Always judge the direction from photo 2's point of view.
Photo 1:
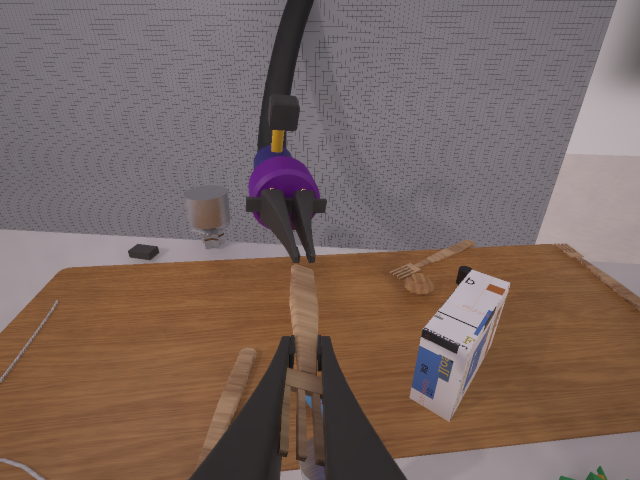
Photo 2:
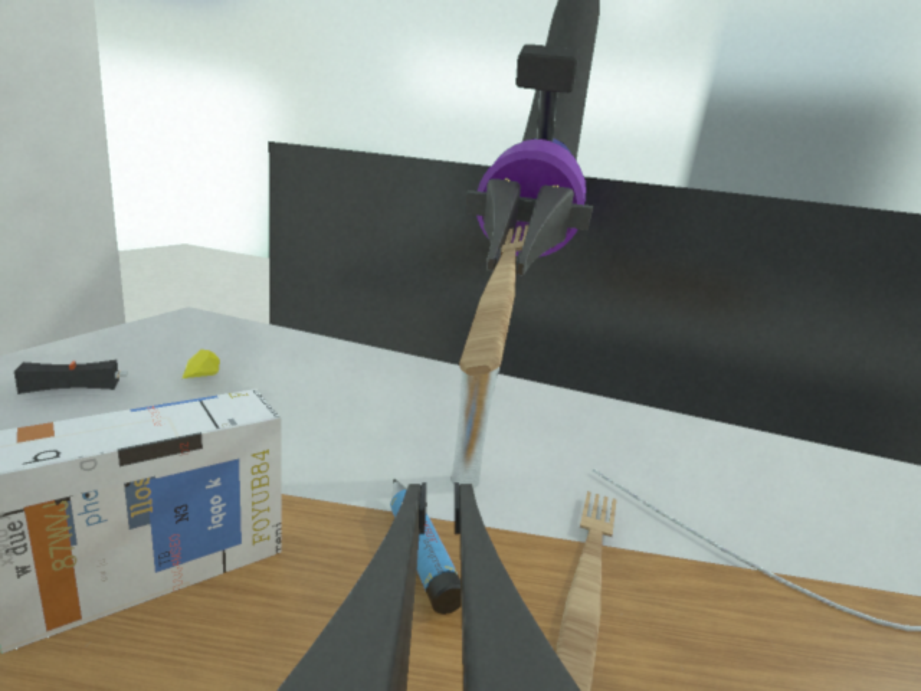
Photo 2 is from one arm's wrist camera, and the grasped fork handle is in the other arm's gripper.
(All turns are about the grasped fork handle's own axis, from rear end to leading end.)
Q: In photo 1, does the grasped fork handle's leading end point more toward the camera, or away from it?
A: Away
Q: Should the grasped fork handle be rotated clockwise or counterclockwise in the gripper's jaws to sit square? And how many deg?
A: 20 degrees clockwise
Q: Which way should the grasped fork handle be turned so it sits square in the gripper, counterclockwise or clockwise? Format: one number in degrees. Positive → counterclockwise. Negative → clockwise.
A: -20
